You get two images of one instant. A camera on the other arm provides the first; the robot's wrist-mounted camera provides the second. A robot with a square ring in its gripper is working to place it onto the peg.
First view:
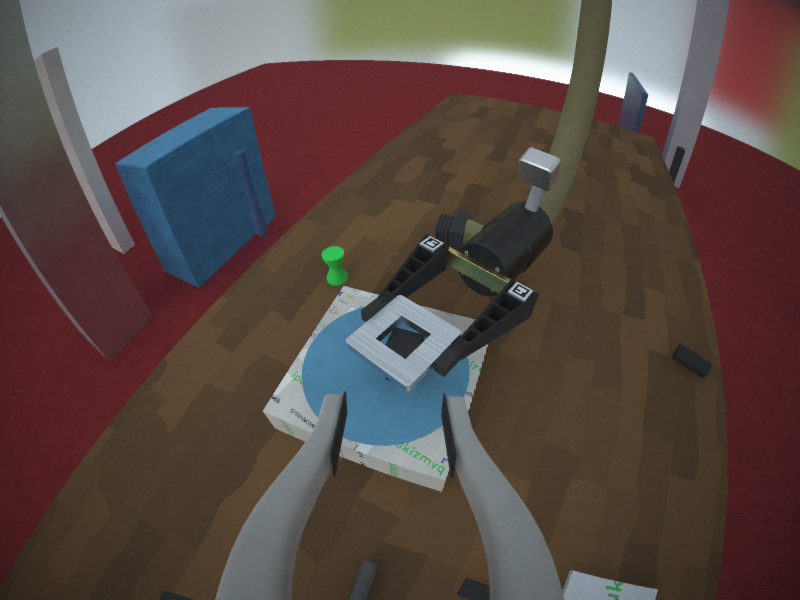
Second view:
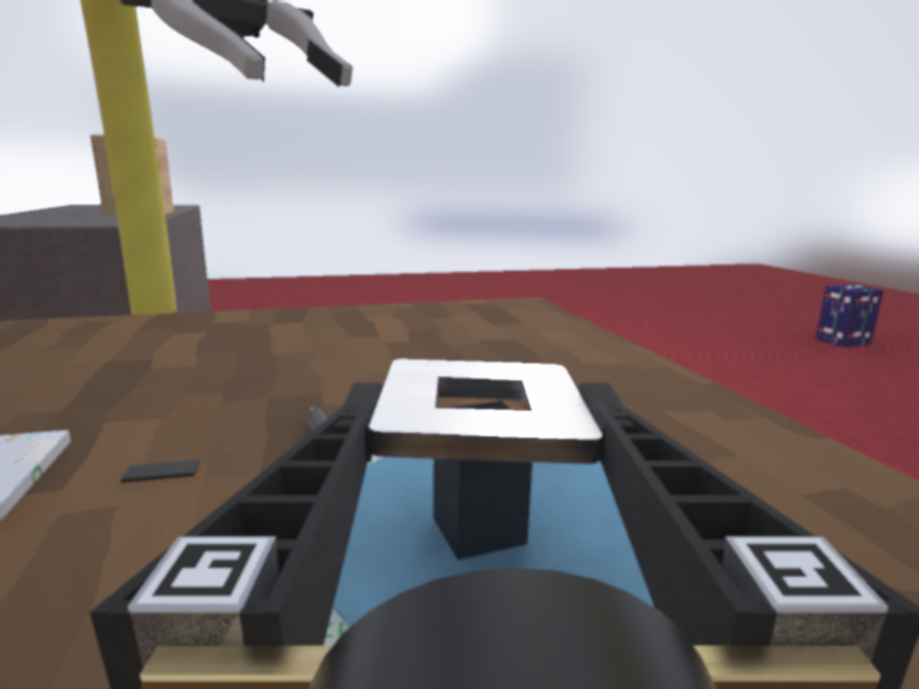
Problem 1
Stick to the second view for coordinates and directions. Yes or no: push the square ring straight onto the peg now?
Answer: No. Twist the square ring 21 degrees counterclockwise, as seen from its tail end. Then guide it straight on.

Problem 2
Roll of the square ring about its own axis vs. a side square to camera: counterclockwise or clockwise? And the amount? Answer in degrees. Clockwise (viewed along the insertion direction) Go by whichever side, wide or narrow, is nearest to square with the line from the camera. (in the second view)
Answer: Counterclockwise, 3 degrees

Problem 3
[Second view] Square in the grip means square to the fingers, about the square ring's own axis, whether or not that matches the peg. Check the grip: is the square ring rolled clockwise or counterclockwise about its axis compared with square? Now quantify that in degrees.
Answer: 0 degrees
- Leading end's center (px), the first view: (403, 342)
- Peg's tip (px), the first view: (403, 342)
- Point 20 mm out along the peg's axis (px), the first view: (403, 326)
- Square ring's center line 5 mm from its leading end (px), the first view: (403, 338)
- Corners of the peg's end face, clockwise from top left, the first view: (394, 326), (424, 334), (413, 359), (382, 350)
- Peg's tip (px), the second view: (482, 418)
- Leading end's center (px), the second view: (480, 415)
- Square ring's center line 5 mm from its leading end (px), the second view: (481, 401)
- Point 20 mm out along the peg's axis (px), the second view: (484, 361)
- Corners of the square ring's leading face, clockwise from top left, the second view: (393, 379), (561, 385), (601, 465), (368, 457)
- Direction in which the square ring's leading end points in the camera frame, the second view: [-0.04, 0.96, 0.27]
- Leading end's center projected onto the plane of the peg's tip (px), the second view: (480, 418)
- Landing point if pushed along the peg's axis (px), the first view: (403, 343)
